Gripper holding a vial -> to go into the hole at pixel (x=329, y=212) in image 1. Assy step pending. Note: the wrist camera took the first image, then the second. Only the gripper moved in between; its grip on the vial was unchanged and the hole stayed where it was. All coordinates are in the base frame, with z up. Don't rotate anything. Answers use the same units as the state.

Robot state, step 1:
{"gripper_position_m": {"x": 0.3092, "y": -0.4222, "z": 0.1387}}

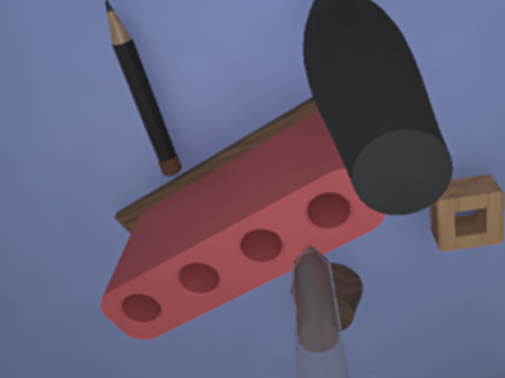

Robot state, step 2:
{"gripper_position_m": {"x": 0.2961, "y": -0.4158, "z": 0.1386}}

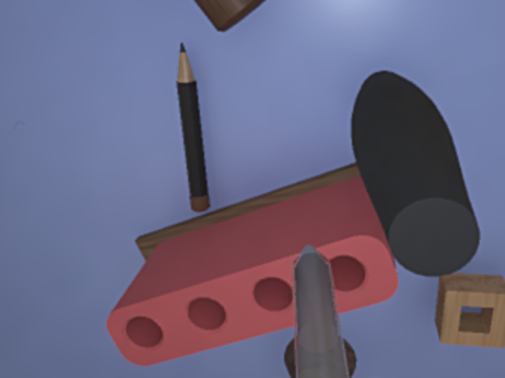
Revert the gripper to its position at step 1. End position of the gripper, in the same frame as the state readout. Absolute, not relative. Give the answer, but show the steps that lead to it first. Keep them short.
Now at {"x": 0.2961, "y": -0.4158, "z": 0.1386}
Move by {"x": 0.0131, "y": -0.0064, "z": 0.0001}
x: 0.2961 + 0.0131 = 0.3092
y: -0.4158 - 0.0064 = -0.4222
z: 0.1386 + 0.0001 = 0.1387
=> {"x": 0.3092, "y": -0.4222, "z": 0.1387}
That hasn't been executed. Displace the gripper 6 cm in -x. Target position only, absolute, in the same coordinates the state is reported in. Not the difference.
{"x": 0.2361, "y": -0.4158, "z": 0.1386}
